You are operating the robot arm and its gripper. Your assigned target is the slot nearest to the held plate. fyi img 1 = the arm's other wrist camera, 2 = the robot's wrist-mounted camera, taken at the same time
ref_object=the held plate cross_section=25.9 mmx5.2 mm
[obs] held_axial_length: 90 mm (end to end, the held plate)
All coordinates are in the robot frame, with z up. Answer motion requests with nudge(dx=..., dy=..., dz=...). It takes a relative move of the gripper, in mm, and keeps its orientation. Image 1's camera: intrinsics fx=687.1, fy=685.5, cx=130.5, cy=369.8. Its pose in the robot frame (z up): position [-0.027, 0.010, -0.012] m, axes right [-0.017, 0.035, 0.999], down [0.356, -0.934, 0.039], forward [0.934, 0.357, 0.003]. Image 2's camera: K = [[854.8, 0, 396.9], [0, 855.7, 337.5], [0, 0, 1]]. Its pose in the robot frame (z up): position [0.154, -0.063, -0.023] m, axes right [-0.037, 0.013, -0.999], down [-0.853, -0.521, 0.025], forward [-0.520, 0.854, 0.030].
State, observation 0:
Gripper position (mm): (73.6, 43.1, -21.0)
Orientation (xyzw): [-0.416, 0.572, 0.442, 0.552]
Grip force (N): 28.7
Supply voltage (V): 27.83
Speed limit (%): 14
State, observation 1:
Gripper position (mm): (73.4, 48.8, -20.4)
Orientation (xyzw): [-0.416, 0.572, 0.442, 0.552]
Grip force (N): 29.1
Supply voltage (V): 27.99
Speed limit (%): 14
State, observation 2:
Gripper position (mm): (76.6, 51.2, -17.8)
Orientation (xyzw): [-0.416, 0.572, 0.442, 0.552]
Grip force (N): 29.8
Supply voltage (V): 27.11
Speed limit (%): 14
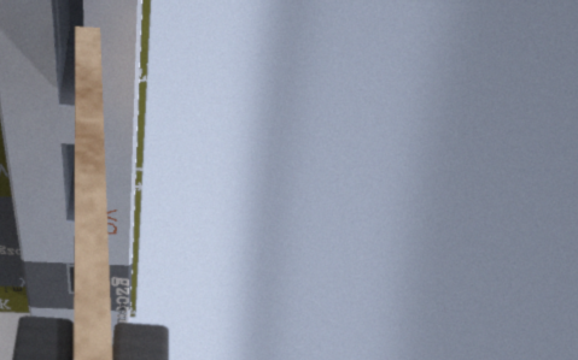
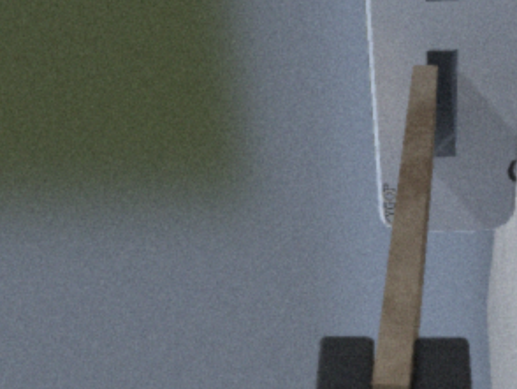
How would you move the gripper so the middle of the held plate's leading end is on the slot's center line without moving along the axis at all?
nudge(dx=-1.9, dy=0.5, dz=-4.4)
